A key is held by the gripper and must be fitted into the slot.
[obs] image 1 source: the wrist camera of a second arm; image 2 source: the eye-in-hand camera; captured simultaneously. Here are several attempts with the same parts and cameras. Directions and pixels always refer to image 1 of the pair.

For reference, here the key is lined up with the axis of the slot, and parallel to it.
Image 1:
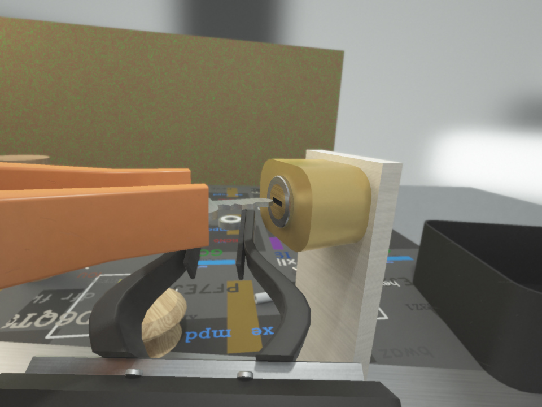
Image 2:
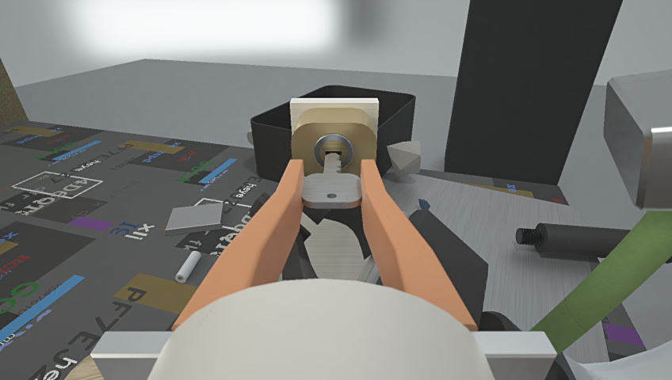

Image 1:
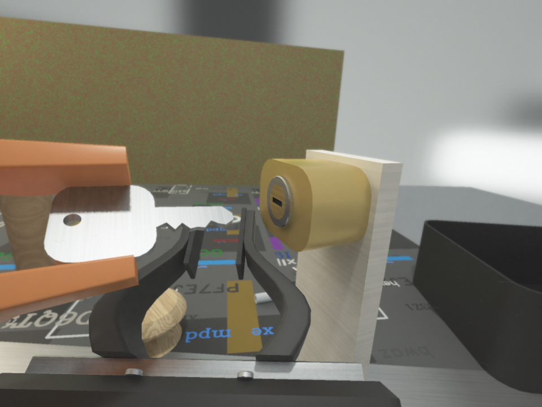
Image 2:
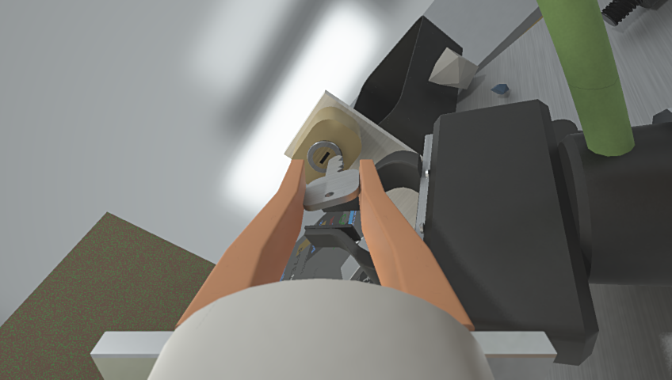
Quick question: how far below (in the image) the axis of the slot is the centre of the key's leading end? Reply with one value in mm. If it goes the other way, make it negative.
4.5
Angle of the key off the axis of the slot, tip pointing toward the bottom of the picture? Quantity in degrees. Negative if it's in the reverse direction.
3
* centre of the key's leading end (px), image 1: (232, 217)
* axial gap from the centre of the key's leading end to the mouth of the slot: 22.9 mm

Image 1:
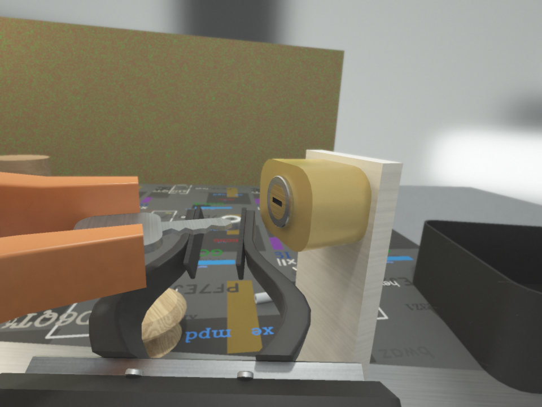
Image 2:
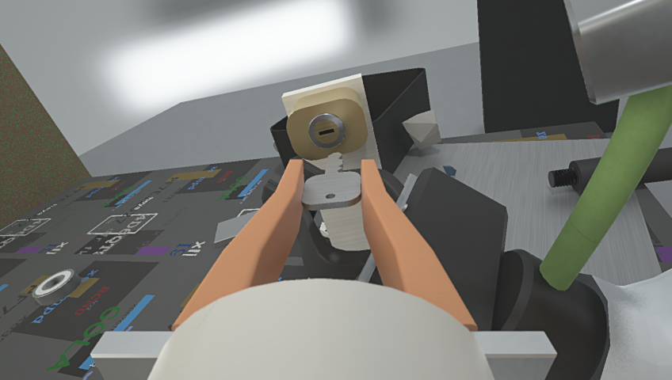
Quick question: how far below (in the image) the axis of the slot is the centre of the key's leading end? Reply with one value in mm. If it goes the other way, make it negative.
6.9
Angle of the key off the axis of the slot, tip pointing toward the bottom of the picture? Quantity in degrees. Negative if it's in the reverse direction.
1
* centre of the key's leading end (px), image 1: (231, 223)
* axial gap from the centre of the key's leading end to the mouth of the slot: 20.6 mm

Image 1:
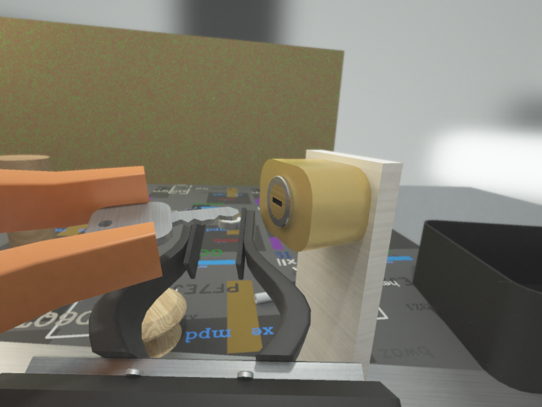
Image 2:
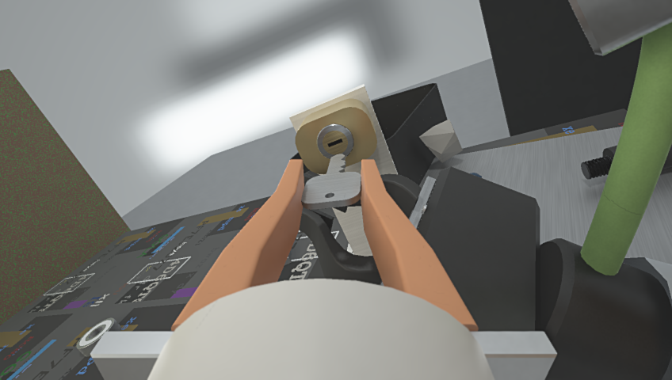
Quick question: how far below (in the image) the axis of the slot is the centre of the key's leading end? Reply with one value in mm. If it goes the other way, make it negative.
3.3
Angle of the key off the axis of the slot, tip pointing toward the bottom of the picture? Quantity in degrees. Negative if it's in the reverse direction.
-1
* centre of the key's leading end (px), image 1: (238, 213)
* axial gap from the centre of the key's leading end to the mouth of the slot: 17.1 mm
